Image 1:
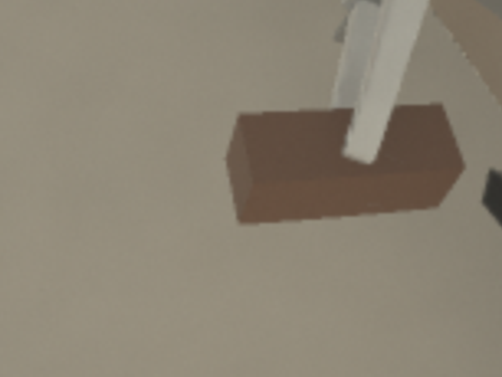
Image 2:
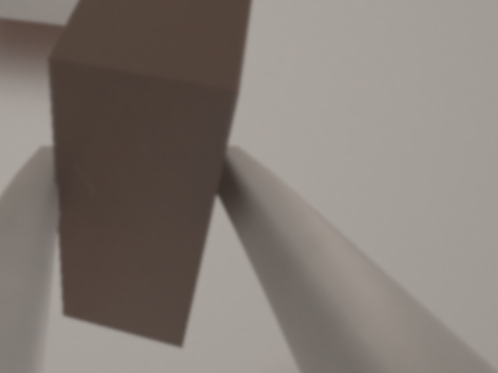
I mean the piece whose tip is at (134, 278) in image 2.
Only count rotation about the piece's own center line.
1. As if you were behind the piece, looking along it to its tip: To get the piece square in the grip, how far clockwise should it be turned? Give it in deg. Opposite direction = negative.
-16

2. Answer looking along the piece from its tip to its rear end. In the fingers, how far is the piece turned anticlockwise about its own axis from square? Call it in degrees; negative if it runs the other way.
+16
